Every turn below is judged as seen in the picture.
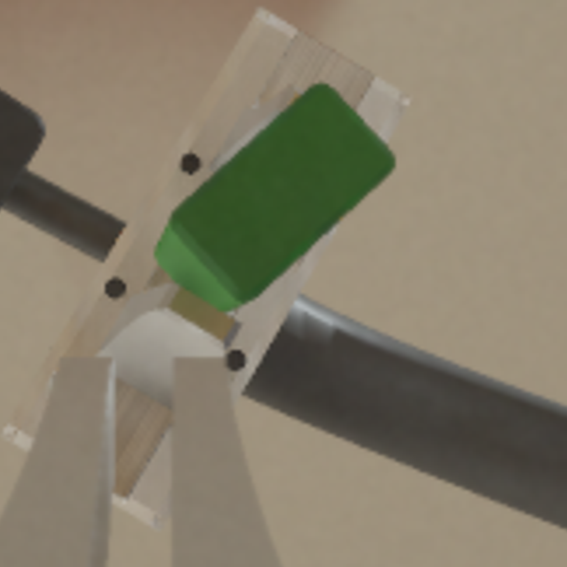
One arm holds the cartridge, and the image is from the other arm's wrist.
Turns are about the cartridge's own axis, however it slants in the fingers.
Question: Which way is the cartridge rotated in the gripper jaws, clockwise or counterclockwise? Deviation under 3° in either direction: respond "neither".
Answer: Clockwise
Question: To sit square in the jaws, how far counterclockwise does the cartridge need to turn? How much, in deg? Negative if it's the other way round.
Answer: 17
